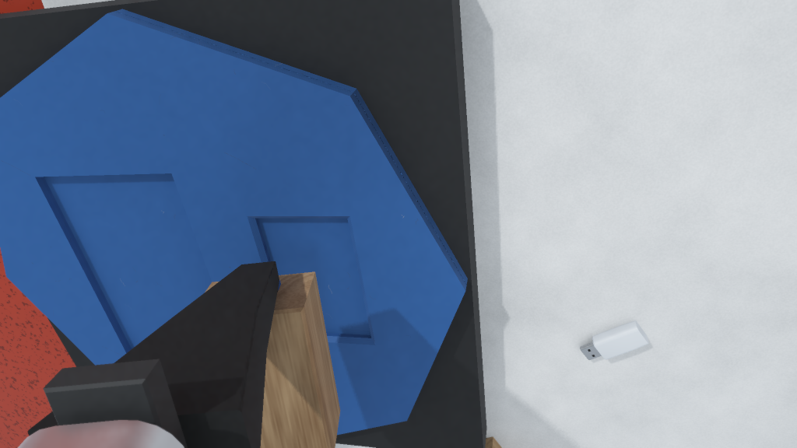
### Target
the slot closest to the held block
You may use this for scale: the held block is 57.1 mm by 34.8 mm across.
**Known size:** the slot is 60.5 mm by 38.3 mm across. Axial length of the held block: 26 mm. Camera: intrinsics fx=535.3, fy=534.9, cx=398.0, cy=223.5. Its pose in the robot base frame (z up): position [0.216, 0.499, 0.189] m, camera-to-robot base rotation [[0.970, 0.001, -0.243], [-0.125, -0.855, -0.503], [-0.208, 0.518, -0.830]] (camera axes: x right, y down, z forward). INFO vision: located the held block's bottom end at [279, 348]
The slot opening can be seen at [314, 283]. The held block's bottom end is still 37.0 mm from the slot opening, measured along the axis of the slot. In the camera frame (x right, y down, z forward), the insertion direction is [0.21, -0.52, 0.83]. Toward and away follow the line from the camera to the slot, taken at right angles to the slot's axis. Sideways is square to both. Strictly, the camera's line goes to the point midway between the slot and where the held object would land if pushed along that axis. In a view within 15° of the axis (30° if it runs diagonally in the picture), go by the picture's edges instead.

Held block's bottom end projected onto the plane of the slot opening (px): [315, 283]
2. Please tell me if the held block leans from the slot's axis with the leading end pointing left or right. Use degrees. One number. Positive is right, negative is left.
-5.6
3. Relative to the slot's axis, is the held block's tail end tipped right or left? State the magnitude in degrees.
Right, 5.6°
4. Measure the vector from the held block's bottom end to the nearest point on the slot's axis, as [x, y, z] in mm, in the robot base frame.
[-0.3, 0.0, 0.0]
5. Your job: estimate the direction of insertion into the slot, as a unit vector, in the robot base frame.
[0.00, 0.00, -1.00]
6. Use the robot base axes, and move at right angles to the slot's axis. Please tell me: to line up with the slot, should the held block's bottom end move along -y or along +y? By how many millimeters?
0.0 mm
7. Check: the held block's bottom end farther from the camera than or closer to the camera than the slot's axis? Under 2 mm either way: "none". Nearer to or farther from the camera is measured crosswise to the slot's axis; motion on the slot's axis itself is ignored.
none
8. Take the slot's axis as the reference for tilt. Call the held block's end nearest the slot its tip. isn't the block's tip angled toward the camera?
no
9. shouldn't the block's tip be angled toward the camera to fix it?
yes
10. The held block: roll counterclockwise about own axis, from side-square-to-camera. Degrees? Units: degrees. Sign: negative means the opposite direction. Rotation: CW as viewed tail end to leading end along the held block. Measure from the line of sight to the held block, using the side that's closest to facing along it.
27.1
